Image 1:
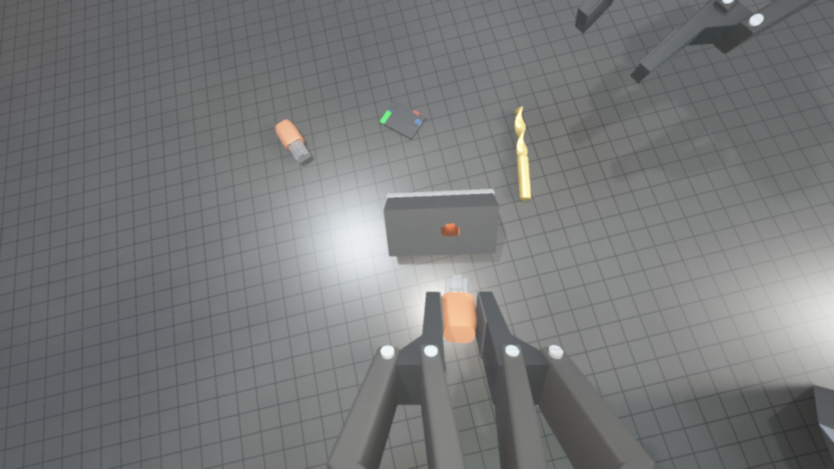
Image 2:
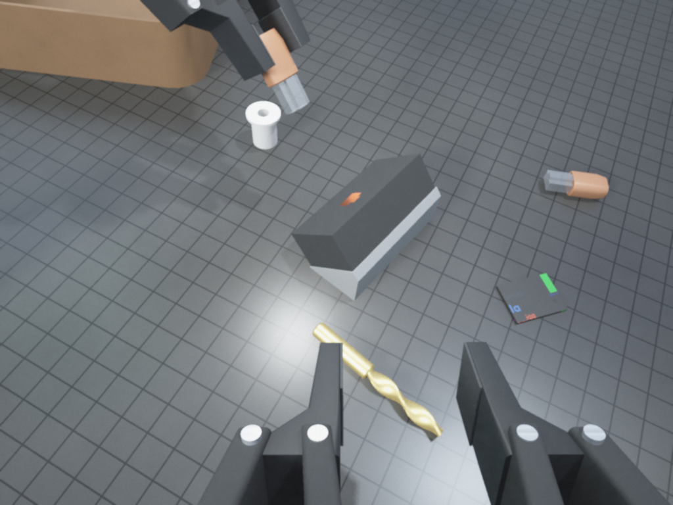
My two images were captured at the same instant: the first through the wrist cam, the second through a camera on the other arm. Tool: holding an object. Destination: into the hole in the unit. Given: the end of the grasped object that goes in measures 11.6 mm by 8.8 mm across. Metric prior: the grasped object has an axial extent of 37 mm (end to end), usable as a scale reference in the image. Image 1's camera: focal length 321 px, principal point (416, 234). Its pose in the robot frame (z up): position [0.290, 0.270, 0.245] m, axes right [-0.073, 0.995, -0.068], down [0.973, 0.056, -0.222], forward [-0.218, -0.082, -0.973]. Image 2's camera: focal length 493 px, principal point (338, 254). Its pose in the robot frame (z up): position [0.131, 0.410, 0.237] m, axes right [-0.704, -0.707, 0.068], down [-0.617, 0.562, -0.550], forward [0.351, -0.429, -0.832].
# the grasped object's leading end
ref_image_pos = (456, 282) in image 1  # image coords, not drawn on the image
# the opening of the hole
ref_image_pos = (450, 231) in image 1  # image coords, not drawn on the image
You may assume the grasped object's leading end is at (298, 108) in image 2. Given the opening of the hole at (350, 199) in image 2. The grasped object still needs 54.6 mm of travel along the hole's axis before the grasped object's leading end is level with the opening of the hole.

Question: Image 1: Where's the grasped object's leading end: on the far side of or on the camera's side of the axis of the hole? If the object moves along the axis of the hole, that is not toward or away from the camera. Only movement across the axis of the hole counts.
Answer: Far side

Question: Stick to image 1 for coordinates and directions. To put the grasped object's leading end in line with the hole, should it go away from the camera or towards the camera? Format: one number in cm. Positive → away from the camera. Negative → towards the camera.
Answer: -0.18

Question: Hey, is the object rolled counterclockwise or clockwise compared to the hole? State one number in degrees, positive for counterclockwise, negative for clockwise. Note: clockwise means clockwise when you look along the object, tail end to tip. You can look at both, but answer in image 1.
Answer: -3

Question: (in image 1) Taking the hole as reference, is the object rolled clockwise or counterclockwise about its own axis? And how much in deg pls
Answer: Clockwise, 3°
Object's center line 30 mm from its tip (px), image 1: (458, 322)
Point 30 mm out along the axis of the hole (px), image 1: (452, 254)
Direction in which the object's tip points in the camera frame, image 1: [0.07, -0.48, 0.87]
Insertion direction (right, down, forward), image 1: [0.04, -0.48, 0.88]
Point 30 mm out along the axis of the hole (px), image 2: (324, 151)
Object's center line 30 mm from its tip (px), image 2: (268, 49)
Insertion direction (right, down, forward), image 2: [0.46, 0.78, 0.42]
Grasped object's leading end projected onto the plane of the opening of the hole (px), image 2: (347, 199)
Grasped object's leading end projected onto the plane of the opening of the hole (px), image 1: (450, 233)

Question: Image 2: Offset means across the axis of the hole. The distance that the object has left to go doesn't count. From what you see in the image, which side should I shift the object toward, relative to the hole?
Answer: The right

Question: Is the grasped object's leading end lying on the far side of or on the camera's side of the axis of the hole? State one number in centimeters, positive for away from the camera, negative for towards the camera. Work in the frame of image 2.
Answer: 0.12
